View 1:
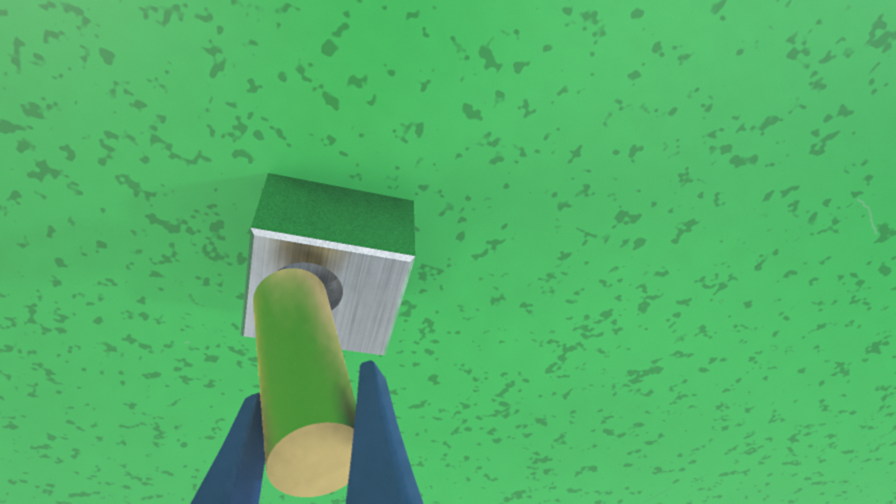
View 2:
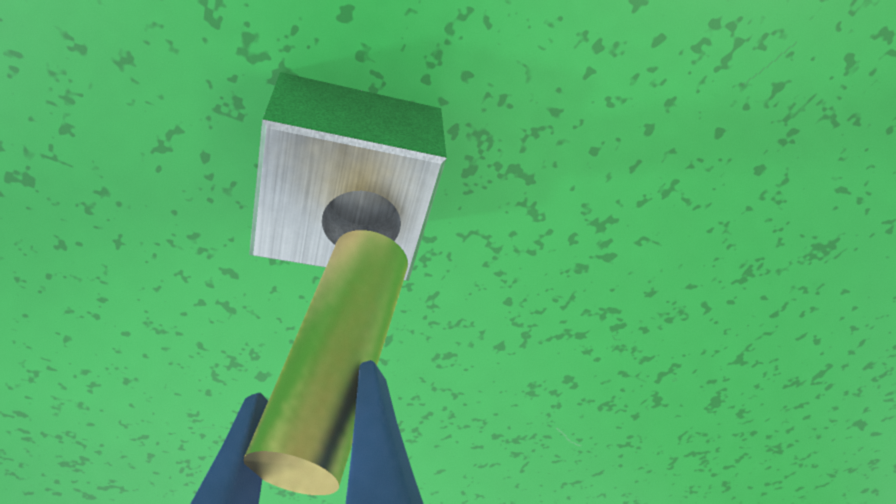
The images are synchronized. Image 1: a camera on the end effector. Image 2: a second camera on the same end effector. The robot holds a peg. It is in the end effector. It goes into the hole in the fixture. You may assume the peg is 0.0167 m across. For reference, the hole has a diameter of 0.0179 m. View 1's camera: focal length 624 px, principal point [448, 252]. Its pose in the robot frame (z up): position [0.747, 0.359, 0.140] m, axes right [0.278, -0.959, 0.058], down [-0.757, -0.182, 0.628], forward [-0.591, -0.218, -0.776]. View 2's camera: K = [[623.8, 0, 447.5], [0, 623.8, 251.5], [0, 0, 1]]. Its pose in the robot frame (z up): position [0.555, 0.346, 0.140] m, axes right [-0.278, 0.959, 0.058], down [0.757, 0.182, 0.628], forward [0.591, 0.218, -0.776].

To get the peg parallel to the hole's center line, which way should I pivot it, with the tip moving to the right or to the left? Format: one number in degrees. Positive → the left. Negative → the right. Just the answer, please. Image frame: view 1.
-11
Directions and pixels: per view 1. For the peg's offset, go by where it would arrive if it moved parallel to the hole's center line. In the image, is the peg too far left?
Yes
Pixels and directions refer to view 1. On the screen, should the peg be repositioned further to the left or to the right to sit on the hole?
It should be repositioned further to the right.
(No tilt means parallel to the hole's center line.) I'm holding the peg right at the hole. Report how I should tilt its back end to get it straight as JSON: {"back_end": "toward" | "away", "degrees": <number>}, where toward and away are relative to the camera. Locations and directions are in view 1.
{"back_end": "away", "degrees": 13}
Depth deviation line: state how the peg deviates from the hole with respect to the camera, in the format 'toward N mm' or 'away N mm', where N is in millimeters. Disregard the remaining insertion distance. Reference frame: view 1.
toward 3.1 mm
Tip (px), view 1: [290, 299]
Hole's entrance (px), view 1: [306, 290]
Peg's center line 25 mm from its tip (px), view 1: [301, 366]
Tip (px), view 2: [371, 256]
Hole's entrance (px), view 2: [361, 223]
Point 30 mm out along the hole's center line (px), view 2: [353, 317]
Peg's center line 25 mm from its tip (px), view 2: [337, 350]
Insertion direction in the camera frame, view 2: [-0.06, -0.63, 0.78]
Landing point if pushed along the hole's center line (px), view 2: [372, 237]
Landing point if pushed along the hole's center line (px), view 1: [294, 278]
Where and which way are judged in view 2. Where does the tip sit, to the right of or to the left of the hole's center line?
Right
